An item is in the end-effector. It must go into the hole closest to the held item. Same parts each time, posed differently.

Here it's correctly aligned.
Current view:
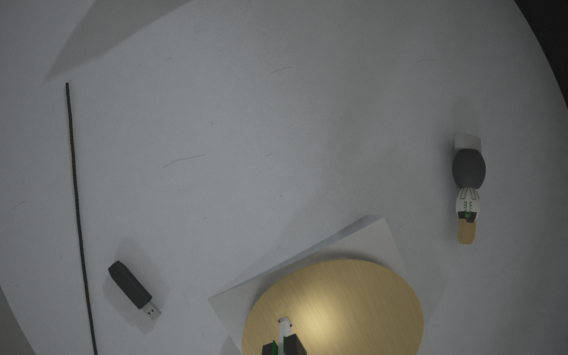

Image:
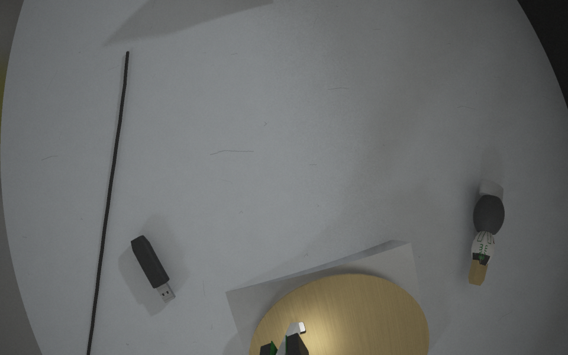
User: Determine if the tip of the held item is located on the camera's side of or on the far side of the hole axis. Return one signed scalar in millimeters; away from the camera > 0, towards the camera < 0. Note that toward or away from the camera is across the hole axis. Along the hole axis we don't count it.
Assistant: -2.7

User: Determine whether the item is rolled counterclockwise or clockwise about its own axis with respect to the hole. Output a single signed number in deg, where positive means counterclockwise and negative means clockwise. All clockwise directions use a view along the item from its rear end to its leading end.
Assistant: -1

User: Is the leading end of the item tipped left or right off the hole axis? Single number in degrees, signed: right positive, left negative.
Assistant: +11
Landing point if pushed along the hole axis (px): (295, 324)

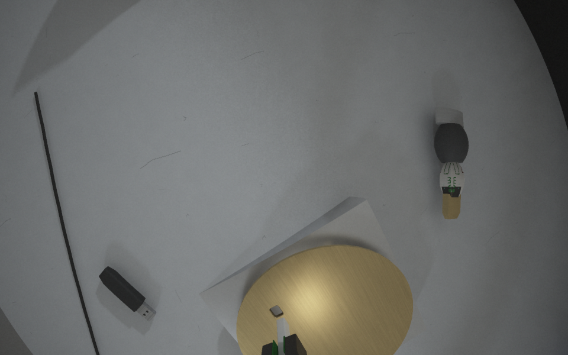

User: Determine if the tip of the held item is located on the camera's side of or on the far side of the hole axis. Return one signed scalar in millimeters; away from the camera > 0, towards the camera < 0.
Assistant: +2.0

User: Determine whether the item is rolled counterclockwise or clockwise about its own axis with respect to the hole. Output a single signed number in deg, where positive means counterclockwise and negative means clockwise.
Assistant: -5

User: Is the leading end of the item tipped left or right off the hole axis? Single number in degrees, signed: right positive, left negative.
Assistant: 0
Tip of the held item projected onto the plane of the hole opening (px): (281, 314)

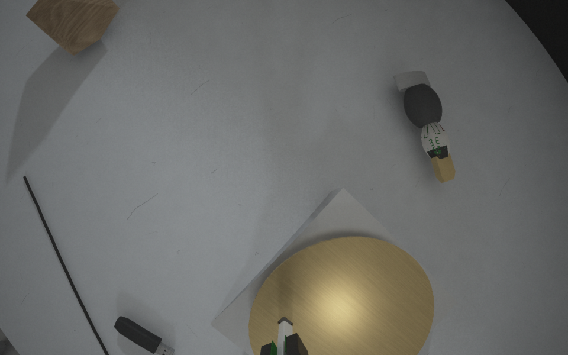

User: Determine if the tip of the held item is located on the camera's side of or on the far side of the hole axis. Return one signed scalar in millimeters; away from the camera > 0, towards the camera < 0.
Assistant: +0.3

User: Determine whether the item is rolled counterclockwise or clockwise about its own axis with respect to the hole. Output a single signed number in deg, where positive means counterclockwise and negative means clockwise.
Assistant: 0

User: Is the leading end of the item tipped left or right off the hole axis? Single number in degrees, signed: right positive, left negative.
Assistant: 0
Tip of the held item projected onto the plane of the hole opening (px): (285, 323)

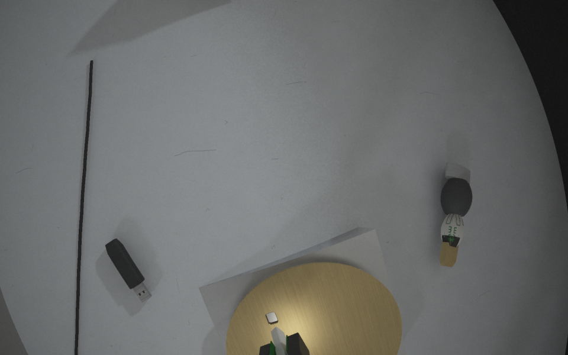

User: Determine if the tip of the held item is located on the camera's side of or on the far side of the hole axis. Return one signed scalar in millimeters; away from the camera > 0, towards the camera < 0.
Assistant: +5.1

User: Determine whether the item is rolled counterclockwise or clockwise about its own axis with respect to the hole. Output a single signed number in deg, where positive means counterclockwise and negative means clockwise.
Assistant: +26

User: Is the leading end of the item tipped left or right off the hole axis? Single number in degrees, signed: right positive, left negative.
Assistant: -5
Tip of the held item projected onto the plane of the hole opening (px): (277, 324)

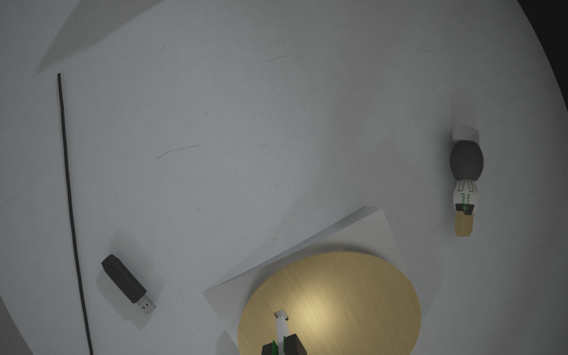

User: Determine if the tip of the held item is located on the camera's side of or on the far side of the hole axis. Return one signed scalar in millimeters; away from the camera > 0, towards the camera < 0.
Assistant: +1.7

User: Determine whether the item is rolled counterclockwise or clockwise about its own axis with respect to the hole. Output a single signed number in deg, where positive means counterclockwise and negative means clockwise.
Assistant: 0

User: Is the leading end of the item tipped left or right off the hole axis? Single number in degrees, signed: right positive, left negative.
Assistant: -3
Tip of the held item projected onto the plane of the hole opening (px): (281, 318)

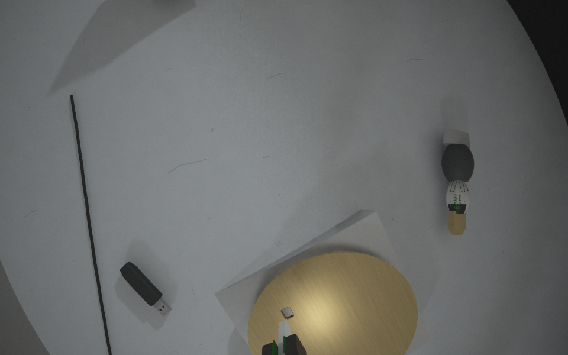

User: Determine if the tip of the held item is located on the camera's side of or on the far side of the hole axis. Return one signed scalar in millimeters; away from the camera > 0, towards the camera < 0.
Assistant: -0.8

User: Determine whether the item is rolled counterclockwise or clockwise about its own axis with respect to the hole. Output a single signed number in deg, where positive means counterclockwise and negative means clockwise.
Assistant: -2

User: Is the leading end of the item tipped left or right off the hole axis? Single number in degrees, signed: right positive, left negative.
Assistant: 0
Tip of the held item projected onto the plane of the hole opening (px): (284, 312)

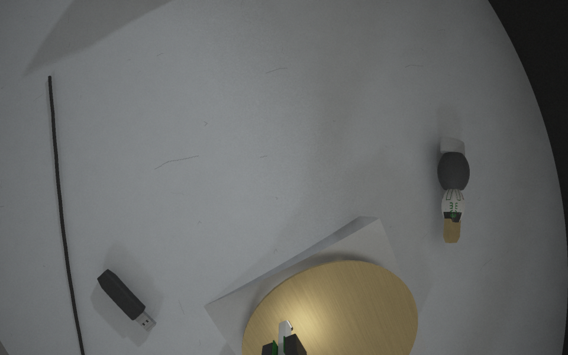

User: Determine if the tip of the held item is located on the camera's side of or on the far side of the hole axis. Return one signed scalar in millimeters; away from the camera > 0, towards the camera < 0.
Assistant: -1.7

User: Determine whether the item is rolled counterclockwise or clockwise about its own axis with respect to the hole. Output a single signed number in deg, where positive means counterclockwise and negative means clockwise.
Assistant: 0

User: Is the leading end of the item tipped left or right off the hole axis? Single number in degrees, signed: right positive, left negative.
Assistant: +7
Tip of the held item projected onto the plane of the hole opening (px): (284, 324)
